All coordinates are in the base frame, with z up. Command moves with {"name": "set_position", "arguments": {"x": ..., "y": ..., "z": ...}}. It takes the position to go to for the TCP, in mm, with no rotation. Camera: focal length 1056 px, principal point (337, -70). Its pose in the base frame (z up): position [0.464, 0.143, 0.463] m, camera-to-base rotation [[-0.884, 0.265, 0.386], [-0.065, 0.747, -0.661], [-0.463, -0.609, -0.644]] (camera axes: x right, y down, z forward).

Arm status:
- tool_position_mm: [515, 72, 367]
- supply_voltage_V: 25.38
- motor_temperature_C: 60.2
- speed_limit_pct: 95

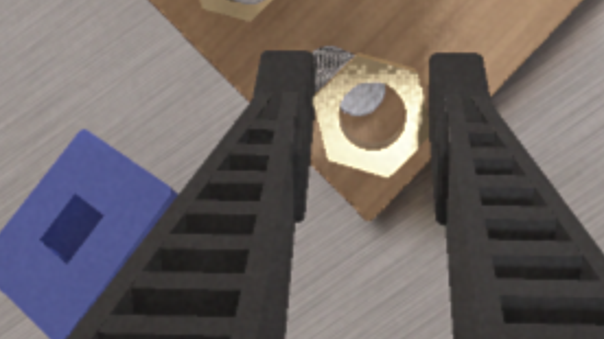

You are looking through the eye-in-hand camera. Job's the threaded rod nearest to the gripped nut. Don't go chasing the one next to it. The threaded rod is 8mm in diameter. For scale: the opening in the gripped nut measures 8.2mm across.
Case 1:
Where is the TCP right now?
[515, 72, 367]
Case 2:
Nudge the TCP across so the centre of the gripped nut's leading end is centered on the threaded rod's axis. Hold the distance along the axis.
{"name": "set_position", "arguments": {"x": 514, "y": 71, "z": 367}}
